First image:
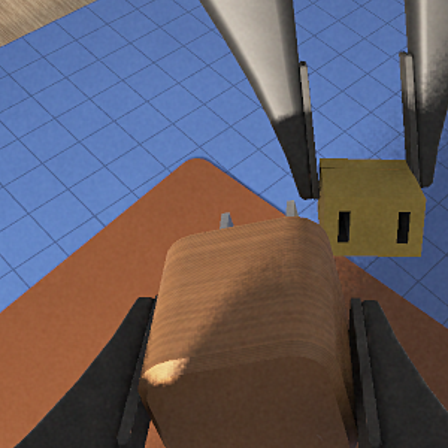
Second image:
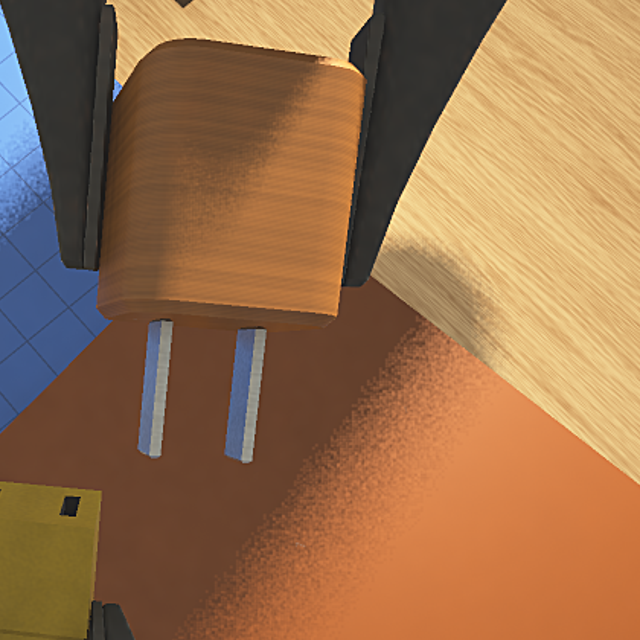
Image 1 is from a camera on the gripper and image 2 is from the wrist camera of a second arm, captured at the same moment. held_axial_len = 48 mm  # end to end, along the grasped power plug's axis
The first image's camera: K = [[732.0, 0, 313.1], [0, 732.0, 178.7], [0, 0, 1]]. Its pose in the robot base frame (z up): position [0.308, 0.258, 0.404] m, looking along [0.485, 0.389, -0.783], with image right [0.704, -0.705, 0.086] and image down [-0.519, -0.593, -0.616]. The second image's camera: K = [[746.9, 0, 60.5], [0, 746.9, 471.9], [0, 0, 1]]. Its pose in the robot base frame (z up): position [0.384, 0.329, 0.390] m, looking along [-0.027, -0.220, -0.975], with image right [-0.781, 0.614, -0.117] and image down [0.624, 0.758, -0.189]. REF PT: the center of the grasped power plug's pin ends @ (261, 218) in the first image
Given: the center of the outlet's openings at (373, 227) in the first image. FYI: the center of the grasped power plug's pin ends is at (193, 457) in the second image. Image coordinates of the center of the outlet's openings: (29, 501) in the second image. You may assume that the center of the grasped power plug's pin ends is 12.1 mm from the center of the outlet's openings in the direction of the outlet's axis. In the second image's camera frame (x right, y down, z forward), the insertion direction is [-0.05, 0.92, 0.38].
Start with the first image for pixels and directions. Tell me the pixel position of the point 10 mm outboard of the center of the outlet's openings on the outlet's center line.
(379, 246)

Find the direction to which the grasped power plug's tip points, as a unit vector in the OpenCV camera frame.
[-0.03, -0.55, 0.84]

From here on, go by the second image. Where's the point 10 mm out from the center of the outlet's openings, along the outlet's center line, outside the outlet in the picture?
(31, 441)

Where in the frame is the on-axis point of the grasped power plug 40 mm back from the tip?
(224, 151)

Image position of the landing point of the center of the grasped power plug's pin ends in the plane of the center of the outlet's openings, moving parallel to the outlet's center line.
(183, 536)

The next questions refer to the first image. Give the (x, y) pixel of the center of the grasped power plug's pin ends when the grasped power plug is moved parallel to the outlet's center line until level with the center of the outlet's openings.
(263, 196)

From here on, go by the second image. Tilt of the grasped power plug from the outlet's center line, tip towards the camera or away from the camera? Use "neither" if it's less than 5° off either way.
Towards

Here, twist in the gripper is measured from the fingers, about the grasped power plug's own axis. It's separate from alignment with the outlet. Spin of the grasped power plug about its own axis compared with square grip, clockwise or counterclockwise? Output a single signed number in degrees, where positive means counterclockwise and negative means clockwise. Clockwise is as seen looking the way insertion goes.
14

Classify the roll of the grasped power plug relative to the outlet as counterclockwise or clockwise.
Counterclockwise

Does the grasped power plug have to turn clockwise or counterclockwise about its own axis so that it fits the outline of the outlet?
Clockwise

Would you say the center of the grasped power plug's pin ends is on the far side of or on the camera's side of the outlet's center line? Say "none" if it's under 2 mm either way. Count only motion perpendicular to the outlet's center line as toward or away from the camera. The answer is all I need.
Camera's side

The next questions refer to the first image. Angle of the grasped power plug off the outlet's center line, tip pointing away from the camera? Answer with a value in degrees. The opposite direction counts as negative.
-14

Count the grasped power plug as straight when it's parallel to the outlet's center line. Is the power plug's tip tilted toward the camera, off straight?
Yes.
